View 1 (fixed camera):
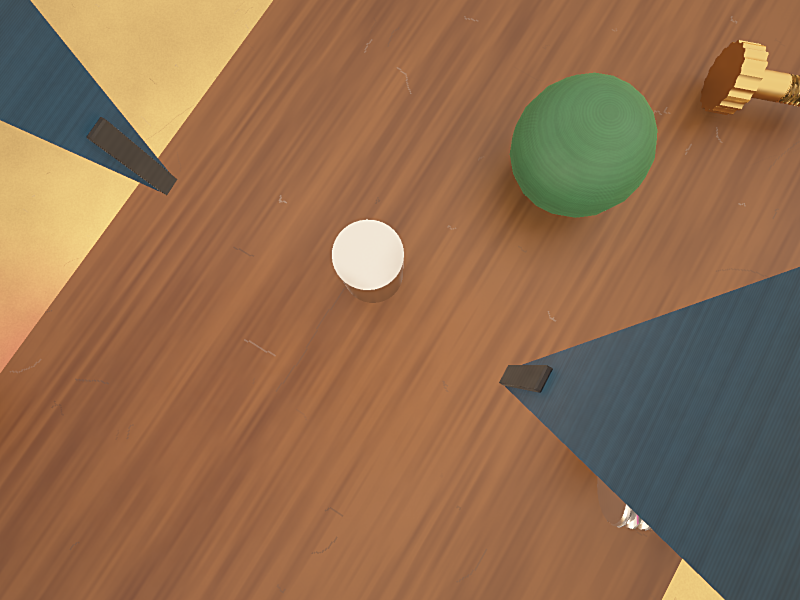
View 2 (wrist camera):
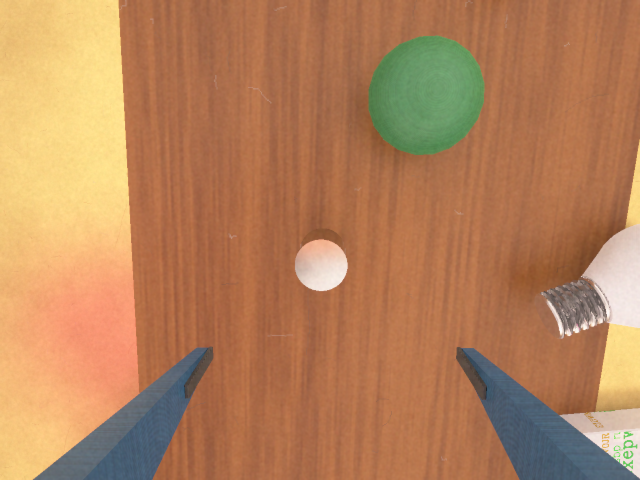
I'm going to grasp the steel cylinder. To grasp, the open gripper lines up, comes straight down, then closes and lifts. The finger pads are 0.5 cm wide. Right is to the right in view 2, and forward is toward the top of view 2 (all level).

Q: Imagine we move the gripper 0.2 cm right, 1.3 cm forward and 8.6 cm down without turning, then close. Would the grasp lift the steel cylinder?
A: Yes.

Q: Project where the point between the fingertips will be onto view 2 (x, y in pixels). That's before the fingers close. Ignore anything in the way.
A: (337, 263)

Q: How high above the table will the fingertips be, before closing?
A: 0.8 cm

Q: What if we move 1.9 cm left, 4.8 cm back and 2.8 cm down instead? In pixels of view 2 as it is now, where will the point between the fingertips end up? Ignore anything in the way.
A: (291, 421)

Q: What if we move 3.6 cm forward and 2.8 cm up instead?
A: (334, 282)
